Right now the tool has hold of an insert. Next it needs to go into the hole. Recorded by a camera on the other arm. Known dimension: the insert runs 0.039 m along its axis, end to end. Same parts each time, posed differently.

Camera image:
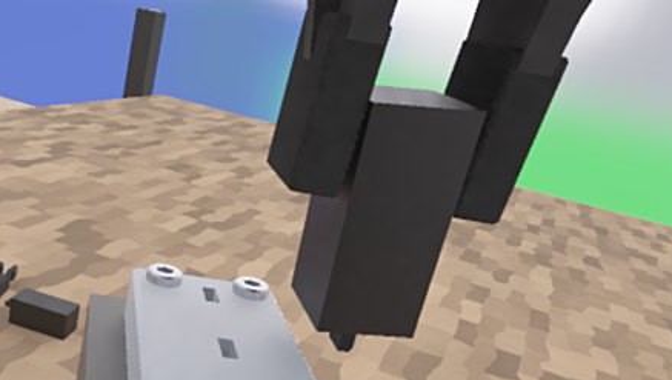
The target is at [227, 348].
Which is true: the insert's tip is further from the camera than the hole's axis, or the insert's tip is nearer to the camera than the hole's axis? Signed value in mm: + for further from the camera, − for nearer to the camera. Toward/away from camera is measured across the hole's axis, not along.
+12.6

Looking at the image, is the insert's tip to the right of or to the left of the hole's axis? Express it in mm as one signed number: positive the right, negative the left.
+16.6

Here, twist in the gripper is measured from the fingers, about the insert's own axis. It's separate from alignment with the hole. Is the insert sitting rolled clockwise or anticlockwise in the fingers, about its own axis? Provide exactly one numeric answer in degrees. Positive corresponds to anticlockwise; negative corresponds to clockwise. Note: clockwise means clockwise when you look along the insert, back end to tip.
0
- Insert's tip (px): [338, 344]
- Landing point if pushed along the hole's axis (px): [337, 347]
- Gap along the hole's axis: 0.6 mm

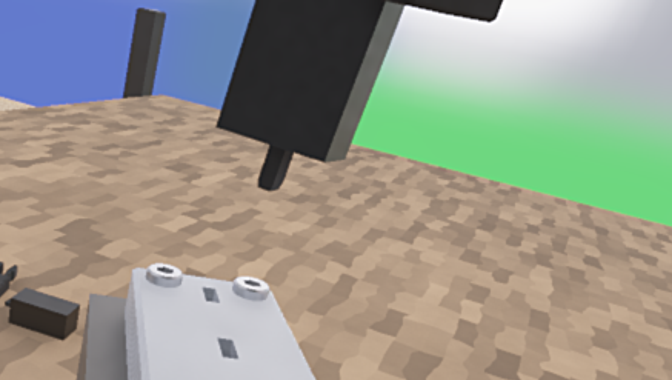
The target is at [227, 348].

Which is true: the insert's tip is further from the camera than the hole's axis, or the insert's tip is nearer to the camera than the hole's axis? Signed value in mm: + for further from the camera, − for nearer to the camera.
+1.7

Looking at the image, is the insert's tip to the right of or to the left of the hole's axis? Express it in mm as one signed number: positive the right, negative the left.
-0.4
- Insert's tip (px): [268, 188]
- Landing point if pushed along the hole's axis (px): [226, 343]
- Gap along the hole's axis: 25.0 mm

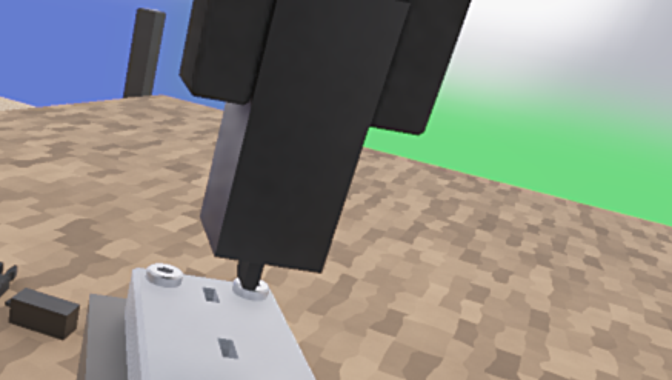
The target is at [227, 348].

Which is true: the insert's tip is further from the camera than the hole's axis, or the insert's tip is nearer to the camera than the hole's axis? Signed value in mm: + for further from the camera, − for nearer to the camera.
-0.1

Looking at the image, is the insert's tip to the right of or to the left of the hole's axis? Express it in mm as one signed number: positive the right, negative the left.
0.0

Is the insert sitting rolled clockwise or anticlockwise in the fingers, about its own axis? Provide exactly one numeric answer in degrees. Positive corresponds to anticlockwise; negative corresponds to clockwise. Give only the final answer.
0
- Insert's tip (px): [245, 283]
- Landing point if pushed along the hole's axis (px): [227, 348]
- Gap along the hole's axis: 11.1 mm

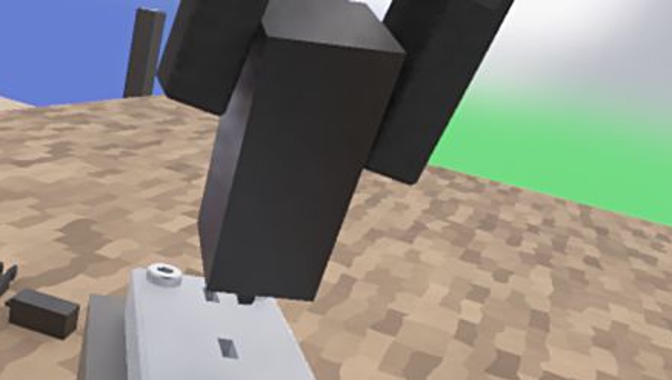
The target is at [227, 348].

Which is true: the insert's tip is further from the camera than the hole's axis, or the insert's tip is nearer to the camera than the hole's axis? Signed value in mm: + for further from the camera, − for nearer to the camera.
+0.1

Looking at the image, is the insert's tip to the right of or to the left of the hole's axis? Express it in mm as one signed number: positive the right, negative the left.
0.0

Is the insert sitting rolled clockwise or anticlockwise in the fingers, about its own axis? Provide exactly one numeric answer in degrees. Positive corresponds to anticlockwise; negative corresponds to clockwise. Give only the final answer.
+3
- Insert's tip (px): [242, 294]
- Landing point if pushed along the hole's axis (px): [227, 347]
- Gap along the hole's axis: 9.2 mm

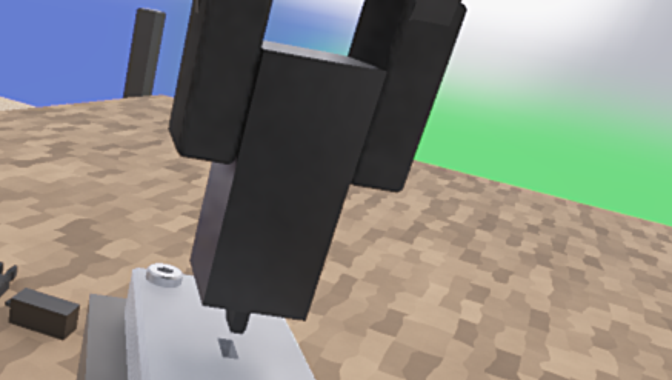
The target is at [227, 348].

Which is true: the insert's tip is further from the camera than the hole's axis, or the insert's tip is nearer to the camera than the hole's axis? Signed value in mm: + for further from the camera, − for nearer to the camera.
0.0

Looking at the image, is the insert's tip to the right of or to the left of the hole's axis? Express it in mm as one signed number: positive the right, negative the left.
0.0

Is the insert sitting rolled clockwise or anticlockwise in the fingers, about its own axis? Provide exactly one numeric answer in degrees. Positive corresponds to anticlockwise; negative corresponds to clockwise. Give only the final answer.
0
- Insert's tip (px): [233, 326]
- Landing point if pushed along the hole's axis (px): [227, 348]
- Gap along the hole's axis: 3.9 mm

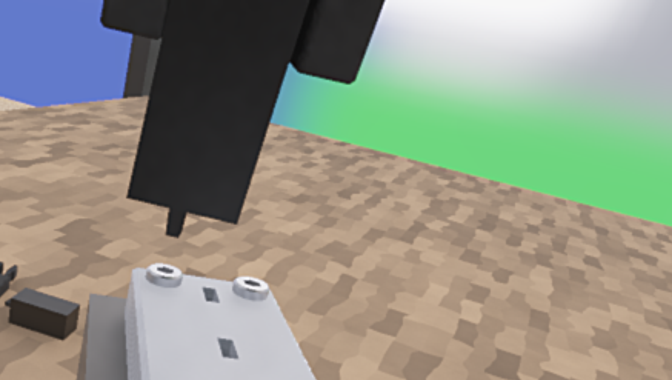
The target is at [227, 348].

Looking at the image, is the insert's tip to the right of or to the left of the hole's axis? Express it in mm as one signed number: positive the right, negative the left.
-12.3
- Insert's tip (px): [172, 230]
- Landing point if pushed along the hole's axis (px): [151, 333]
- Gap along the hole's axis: 17.0 mm

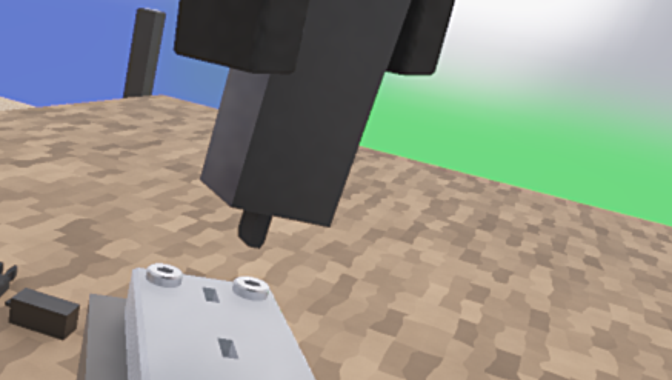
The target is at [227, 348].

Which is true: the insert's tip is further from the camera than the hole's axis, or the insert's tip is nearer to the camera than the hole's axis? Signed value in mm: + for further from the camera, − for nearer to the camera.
+4.8

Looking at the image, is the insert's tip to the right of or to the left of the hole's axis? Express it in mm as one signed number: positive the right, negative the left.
-1.1
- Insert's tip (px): [248, 242]
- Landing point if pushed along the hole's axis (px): [224, 334]
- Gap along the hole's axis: 15.8 mm

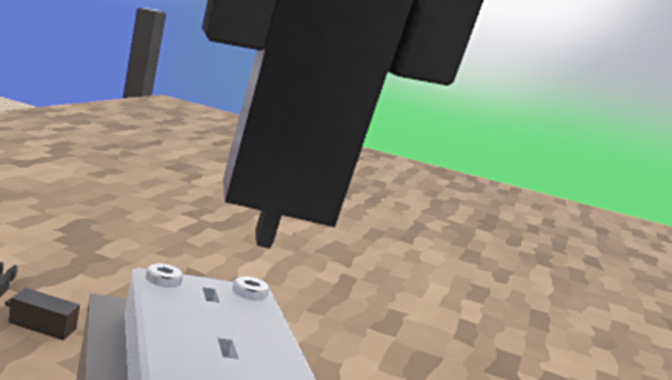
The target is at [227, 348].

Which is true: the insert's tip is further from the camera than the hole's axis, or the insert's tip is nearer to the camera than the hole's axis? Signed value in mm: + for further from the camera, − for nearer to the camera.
+1.5

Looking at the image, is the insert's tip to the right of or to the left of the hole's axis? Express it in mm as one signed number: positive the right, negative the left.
+0.8
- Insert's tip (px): [262, 242]
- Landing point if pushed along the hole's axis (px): [233, 345]
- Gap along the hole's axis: 17.3 mm
